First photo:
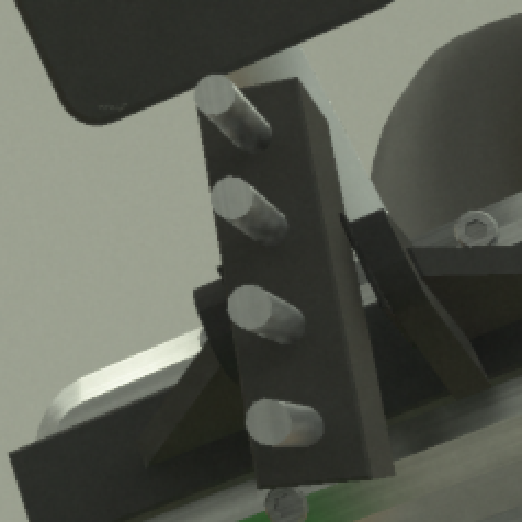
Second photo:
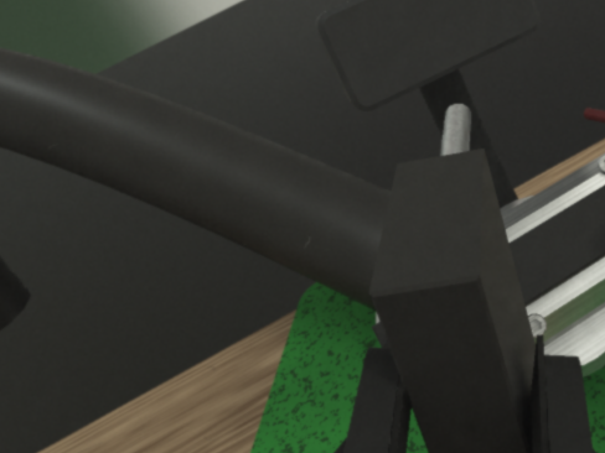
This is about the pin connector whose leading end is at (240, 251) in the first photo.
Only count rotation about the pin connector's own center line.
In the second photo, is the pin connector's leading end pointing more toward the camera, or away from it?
away

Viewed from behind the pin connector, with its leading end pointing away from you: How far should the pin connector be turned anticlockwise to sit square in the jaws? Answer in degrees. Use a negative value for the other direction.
-14.6

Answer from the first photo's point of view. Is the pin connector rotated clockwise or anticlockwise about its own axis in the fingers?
clockwise

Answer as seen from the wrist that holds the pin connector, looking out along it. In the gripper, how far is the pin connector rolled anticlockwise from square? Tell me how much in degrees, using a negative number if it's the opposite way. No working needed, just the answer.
14.6

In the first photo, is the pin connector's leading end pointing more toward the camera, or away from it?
toward

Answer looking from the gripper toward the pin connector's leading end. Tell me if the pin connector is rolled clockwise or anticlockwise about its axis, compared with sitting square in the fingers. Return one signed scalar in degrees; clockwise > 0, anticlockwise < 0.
-14.6
